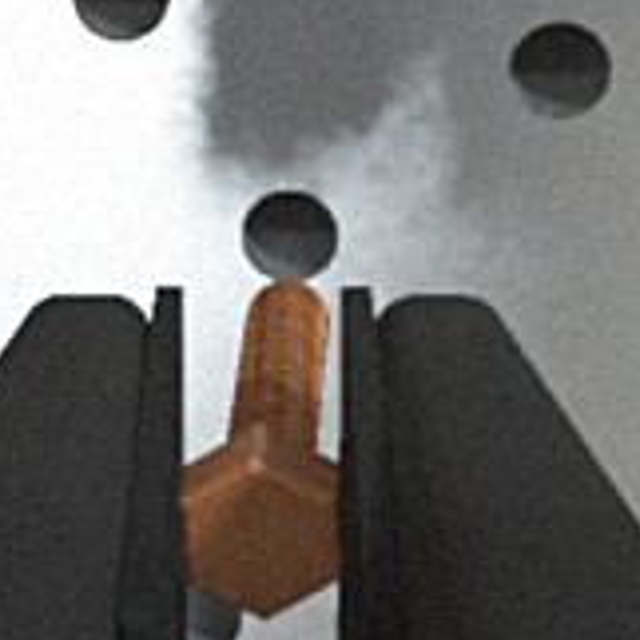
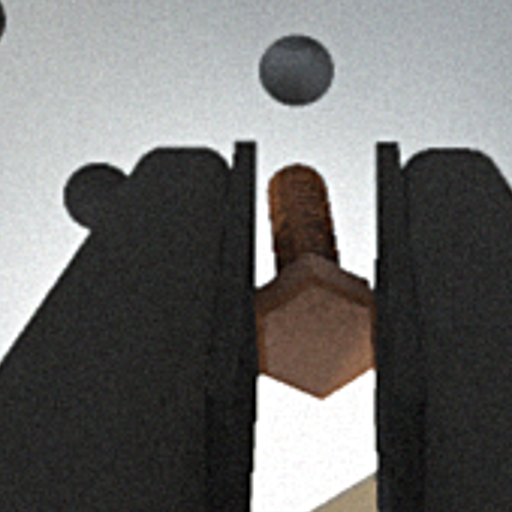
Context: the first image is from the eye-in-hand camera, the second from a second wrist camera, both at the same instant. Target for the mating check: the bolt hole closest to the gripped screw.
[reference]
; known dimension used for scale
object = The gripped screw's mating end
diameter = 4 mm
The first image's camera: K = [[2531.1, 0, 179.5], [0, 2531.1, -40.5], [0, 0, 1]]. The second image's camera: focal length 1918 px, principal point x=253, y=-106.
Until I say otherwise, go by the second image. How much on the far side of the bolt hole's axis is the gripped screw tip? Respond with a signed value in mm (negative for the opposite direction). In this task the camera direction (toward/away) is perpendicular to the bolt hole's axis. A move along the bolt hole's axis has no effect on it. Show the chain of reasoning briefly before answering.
The second image: tip at x=297, y=191, bolt hole at x=296, y=70
The first image: tip at x=288, y=316, bolt hole at x=289, y=236
Let g be the gap along the axis, d the offset away from the second image's camera, and s the offset to the right in the second image
s ≈ -0.3 mm
In the second image it looks 7.5 mm out along the axis: 0.31 g + 0.95 d = 7.5
In the first image it looks 3.7 mm out along the axis: 0.36 g - 0.93 d + 0.07 s = 3.7
Solving: g = 16.7 mm, d = 2.5 mm
Final answer: 2.5
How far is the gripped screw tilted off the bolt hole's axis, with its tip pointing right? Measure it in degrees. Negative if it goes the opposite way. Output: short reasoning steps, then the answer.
Tip at x=297, y=191
20 mm back along its center line: x=316, y=326
If it were straight, that would be at x=302, y=334
The difference has a component of 14.2 px right
At about 19.01 px/mm, that's 14.2 / 19.01 = 0.7 mm
Its rear end leans asin(0.7 / 20) = 2° that way, so its tip points left
Final answer: -2
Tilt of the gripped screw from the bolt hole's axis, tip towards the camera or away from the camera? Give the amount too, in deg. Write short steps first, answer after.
Tip at x=297, y=191
20 mm back along its center line: x=316, y=326
If it were straight, that would be at x=302, y=334
The difference has a component of 7.2 px towards the camera
At about 17.55 px/mm, that's 7.2 / 17.55 = 0.4 mm
Its rear end leans asin(0.4 / 20) = 1° that way, so its tip points away from the camera
Final answer: Away, 1°
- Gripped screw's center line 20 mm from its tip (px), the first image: x=261, y=521
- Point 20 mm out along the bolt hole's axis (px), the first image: x=282, y=391
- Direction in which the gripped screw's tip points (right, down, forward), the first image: [0.09, -0.27, 0.96]
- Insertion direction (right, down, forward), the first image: [0.06, -0.25, 0.97]
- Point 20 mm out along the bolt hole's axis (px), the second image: x=300, y=174
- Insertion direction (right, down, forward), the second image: [0.01, -0.22, 0.97]
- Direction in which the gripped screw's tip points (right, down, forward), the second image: [-0.03, -0.20, 0.98]
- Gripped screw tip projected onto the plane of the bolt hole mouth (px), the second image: x=293, y=103
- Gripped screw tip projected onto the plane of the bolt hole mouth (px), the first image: x=293, y=194
